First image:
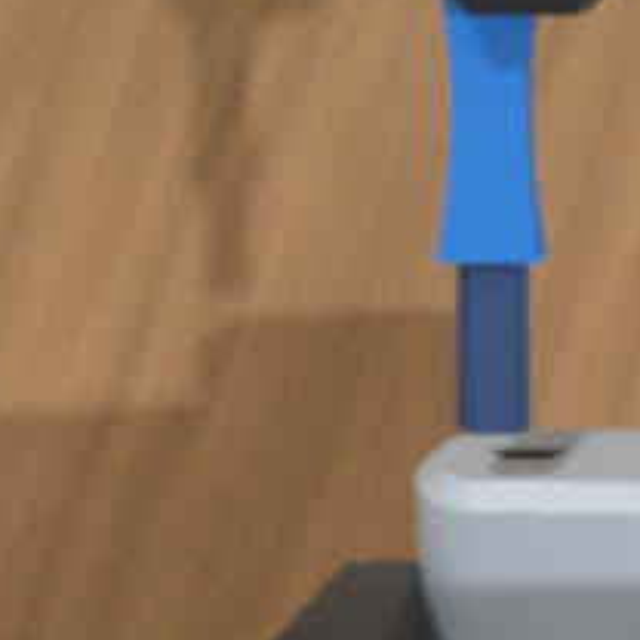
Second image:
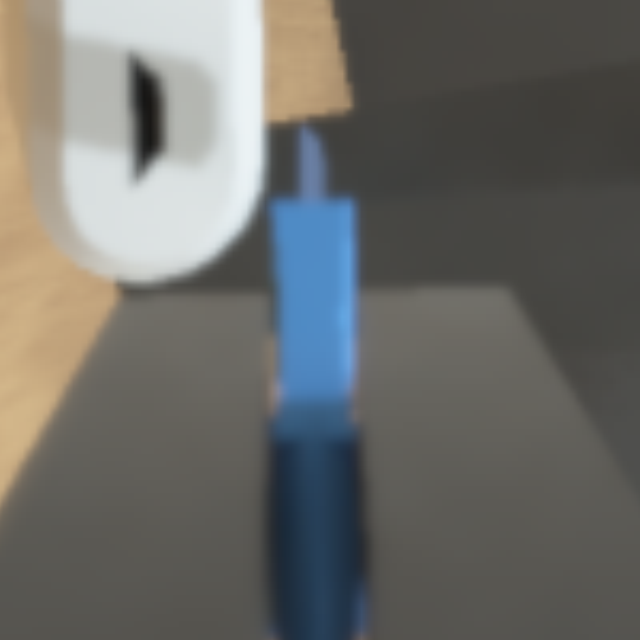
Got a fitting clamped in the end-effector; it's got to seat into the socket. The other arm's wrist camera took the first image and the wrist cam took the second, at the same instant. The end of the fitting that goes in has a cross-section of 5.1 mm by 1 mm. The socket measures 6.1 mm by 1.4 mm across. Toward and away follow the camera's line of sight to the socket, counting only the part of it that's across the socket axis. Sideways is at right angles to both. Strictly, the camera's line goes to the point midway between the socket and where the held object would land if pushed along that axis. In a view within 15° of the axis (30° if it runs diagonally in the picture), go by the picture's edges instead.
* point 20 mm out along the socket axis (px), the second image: [210, 297]
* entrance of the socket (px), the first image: [527, 453]
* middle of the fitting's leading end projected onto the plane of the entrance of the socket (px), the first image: [495, 500]
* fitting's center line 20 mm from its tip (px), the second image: [313, 370]
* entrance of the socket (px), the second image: [147, 117]
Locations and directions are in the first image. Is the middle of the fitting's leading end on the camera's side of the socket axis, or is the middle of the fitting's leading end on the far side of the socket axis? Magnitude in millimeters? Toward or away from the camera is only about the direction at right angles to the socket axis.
6.5 mm to the camera's side
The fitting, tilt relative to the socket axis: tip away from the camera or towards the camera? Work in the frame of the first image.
towards
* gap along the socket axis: 5.1 mm
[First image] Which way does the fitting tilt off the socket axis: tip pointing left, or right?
left
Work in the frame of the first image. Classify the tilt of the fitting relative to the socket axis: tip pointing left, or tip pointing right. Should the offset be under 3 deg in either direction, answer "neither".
neither
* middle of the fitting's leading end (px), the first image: [492, 432]
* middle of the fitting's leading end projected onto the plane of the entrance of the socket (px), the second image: [292, 135]
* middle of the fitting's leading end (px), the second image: [311, 176]
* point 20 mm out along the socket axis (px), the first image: [518, 195]
